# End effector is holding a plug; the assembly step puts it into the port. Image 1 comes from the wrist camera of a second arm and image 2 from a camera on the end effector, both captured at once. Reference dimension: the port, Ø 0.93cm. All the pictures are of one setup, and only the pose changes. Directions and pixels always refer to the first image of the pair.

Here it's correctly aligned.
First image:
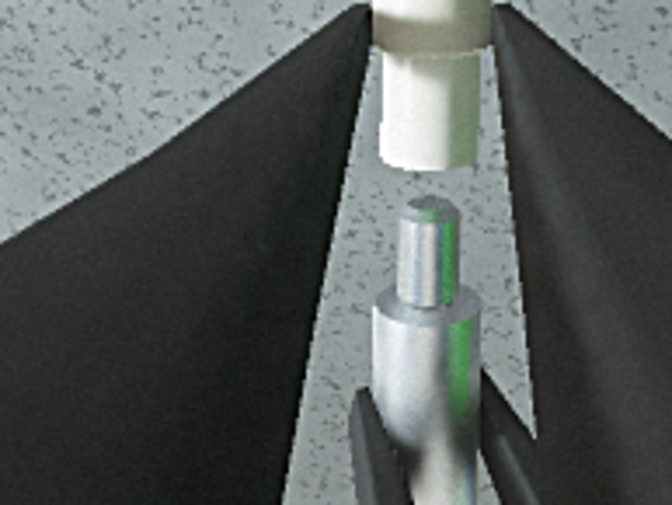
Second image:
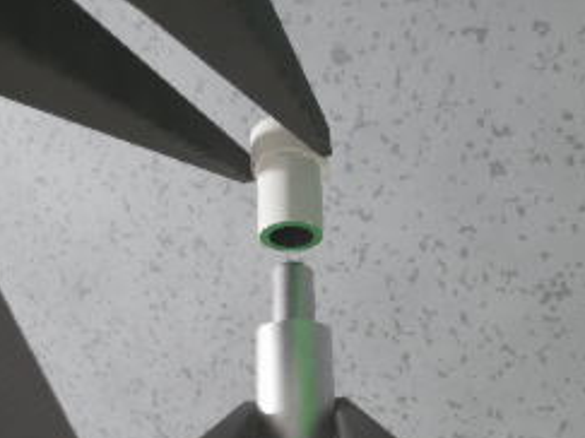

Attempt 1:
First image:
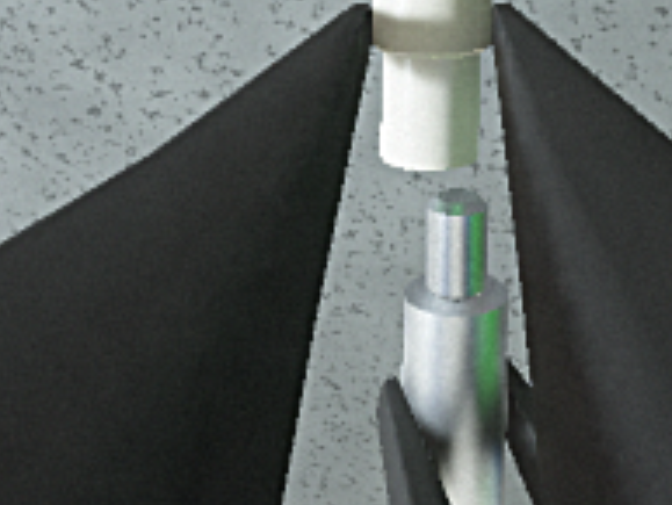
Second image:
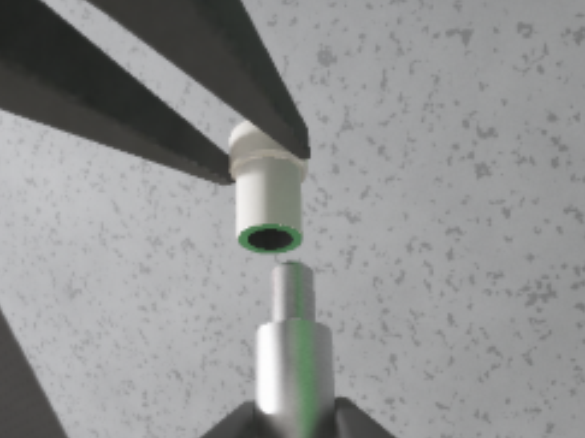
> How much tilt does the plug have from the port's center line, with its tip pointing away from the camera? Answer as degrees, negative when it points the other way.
0.0
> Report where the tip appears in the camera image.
[457, 195]

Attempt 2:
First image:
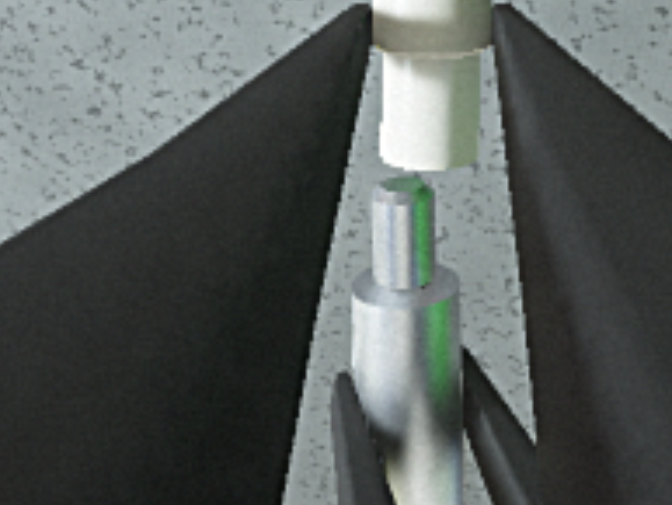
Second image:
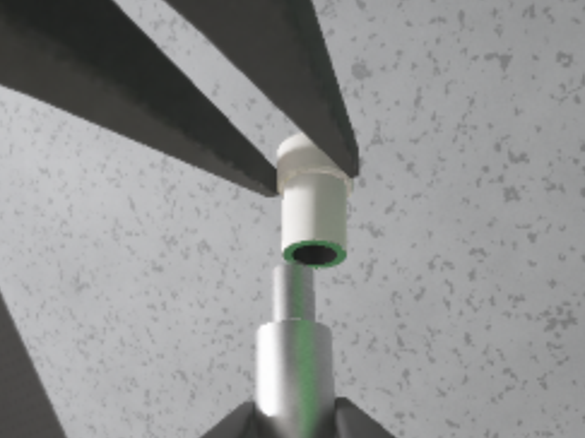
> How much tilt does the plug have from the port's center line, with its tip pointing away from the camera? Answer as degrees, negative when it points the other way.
-1.0
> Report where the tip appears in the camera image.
[402, 183]

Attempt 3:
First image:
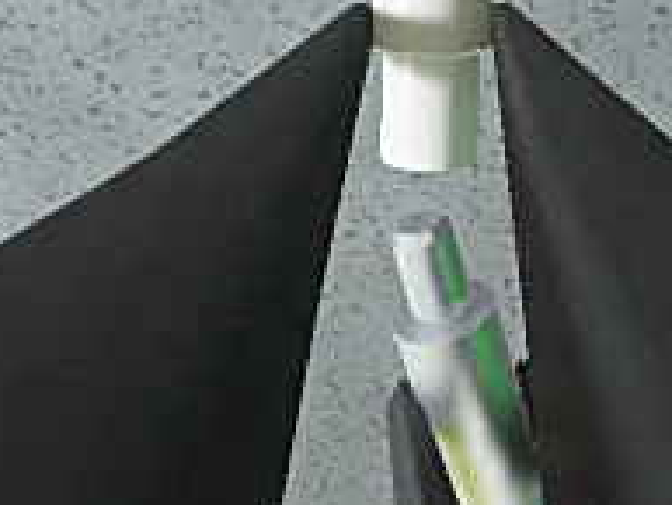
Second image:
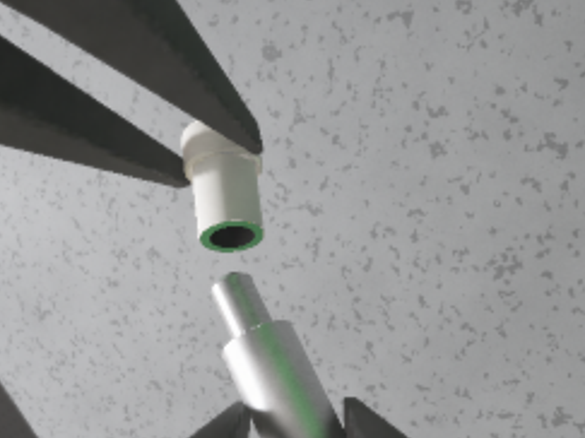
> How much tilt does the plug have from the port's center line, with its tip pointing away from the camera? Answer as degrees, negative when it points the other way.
-7.9
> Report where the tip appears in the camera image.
[418, 222]

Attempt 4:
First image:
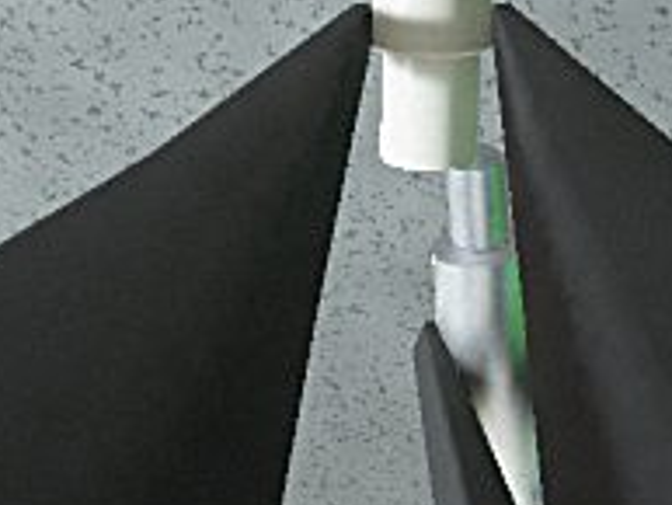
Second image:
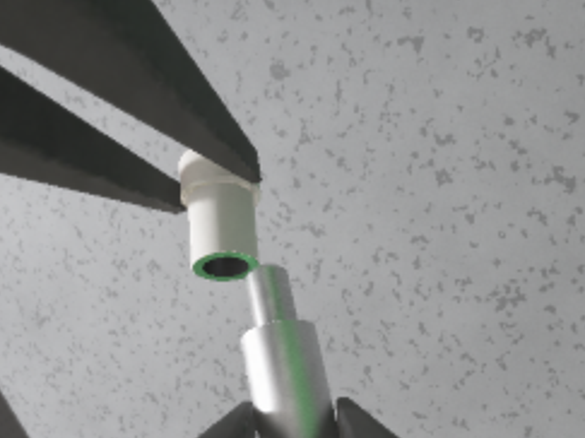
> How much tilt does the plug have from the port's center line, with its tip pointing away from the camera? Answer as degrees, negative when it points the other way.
-2.6
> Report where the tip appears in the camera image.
[475, 150]

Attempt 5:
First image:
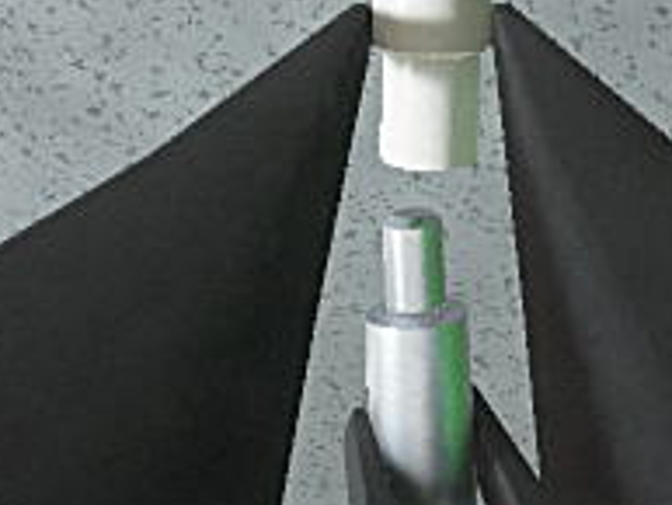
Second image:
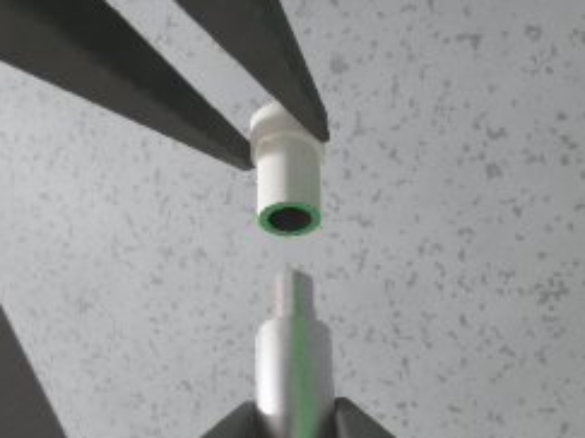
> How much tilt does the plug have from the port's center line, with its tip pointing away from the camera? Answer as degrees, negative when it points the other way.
7.5
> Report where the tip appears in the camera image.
[411, 212]
